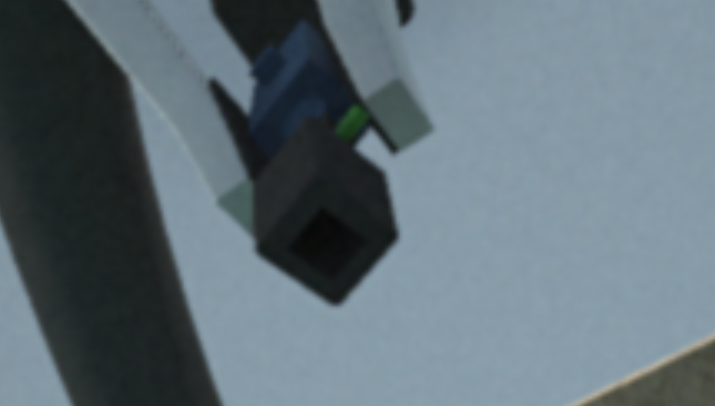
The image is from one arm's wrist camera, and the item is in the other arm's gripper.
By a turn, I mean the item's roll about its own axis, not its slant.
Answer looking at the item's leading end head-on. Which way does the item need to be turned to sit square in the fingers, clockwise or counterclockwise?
Clockwise

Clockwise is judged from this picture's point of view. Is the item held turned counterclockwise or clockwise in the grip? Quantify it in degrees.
Counterclockwise, 17.7°

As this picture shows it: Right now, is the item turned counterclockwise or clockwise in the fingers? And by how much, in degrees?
Counterclockwise, 17.7°
